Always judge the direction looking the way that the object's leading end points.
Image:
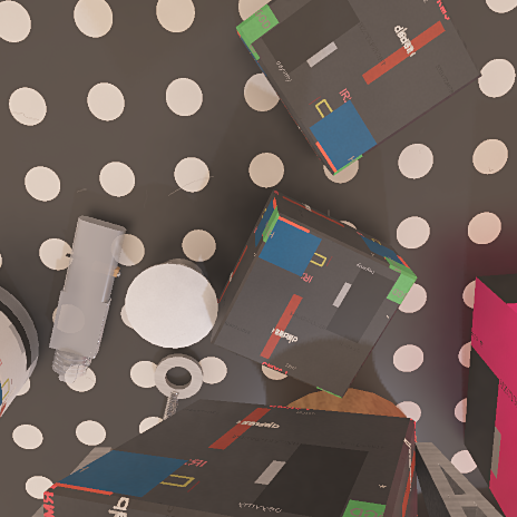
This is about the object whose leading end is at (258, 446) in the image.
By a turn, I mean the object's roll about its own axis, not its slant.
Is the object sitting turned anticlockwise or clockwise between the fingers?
anticlockwise
